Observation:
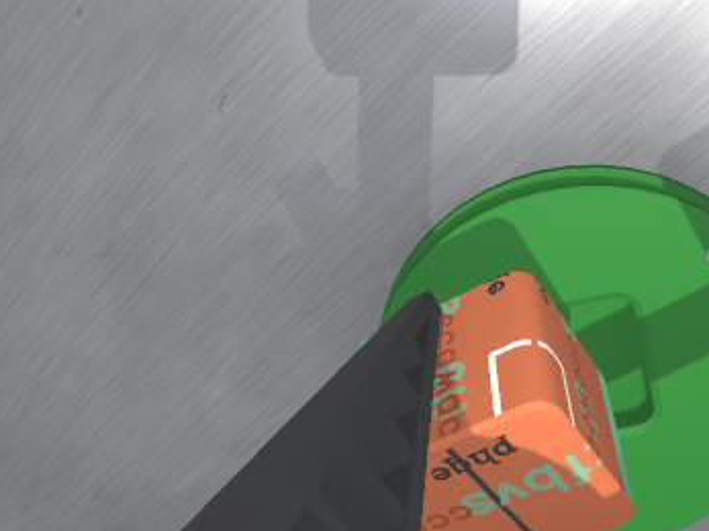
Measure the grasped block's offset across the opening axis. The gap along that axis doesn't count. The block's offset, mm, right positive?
-18.7 mm
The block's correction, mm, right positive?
18.7 mm
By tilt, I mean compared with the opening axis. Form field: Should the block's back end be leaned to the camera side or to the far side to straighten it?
The back end should be leaned 13° to the camera side.
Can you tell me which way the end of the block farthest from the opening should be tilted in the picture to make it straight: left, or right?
Left
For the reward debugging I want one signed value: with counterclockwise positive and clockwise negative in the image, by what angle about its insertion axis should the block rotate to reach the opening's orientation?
-15°
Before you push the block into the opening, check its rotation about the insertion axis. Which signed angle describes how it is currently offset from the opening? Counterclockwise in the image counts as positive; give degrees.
+15°
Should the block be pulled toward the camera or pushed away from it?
pushed
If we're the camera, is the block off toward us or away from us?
toward us
